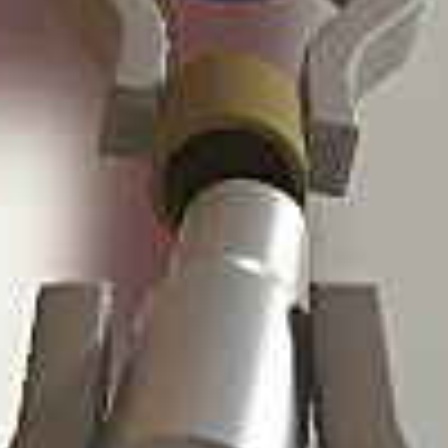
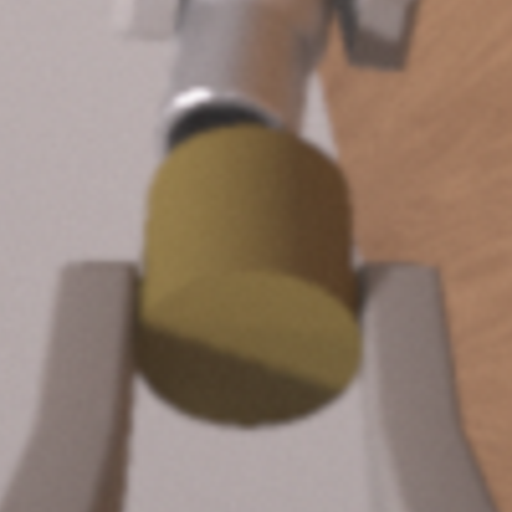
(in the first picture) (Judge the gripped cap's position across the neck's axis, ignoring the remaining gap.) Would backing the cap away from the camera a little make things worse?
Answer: No

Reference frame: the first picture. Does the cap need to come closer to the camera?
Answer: No.

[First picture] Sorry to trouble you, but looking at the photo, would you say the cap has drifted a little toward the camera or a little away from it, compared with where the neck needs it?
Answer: toward

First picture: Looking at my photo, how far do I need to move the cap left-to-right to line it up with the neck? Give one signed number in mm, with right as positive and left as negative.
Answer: +3.5 mm

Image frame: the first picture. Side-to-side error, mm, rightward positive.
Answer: -3.5 mm

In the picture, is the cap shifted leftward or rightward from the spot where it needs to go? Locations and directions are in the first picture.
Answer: It's shifted leftward.

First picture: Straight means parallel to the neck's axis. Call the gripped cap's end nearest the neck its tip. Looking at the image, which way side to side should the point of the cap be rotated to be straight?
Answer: Left
